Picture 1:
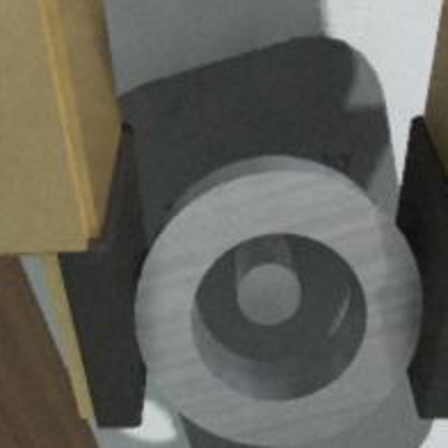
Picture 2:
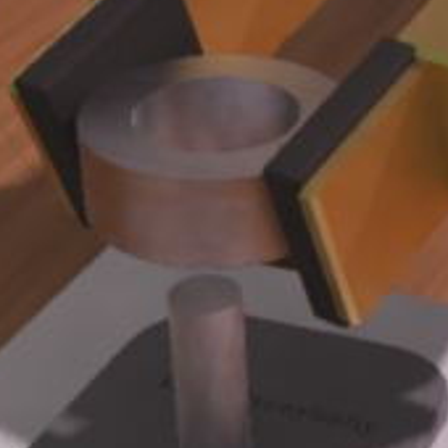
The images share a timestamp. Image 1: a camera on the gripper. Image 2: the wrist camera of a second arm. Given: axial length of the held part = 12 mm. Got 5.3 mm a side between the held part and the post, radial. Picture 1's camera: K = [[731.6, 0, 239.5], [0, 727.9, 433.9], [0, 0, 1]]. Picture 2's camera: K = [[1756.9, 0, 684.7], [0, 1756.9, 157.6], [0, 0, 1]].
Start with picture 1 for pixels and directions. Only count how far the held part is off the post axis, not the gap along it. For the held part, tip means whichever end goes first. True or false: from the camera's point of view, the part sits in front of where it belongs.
True
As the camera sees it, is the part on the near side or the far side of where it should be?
the near side
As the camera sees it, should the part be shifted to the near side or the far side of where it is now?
the far side
